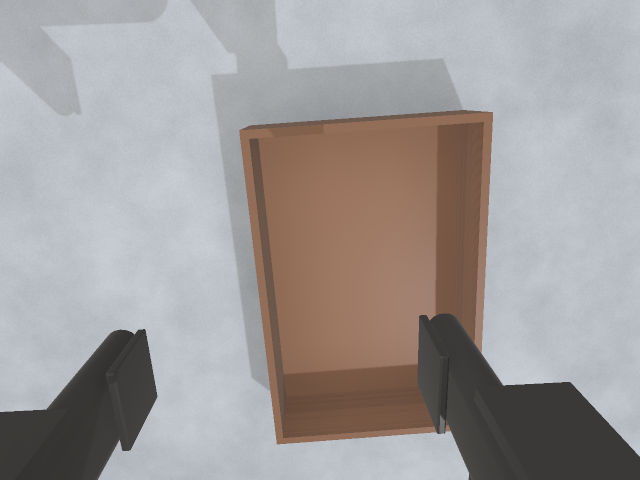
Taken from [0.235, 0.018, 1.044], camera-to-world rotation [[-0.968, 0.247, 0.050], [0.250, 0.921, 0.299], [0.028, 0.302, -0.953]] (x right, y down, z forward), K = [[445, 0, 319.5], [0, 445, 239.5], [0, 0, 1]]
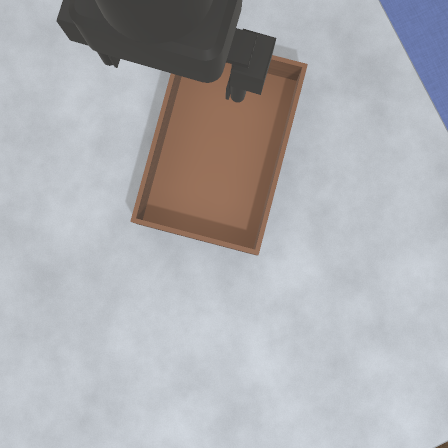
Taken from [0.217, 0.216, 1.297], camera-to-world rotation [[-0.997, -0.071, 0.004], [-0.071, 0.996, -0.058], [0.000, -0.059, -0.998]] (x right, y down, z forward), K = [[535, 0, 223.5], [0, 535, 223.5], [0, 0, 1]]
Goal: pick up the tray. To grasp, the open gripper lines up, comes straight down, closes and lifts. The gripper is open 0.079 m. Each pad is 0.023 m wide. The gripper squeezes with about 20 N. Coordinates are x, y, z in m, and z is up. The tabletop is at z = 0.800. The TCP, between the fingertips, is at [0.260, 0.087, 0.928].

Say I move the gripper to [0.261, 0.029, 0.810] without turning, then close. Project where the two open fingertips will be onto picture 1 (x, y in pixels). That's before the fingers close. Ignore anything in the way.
[185, 136] and [340, 130]

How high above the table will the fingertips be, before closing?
0.010 m

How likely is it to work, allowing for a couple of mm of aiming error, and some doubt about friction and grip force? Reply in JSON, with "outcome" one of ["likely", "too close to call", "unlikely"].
{"outcome": "unlikely"}

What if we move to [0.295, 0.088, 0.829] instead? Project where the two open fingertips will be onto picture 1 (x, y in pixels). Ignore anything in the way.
[151, 271] and [305, 264]

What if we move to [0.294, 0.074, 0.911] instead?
[55, 324] and [297, 312]

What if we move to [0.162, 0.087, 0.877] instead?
[430, 232] and [628, 223]

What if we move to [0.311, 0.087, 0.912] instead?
[23, 372] and [259, 359]

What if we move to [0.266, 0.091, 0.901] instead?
[164, 333] and [384, 322]

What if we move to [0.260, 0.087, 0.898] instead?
[179, 317] and [398, 305]

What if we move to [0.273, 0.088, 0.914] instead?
[129, 352] and [370, 339]
